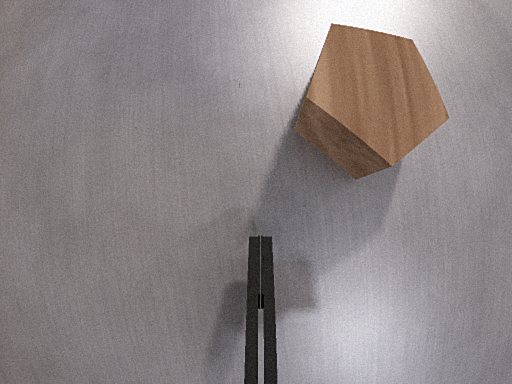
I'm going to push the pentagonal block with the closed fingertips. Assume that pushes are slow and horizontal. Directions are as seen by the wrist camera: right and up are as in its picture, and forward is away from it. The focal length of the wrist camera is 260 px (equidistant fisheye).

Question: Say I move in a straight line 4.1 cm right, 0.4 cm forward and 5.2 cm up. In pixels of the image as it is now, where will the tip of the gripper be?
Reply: (358, 111)

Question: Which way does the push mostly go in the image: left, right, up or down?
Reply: up

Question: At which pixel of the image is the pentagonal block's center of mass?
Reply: (367, 101)

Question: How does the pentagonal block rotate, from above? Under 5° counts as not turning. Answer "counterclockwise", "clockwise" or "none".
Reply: none

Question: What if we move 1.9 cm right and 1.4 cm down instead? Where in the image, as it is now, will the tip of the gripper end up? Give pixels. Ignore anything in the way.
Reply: (311, 279)
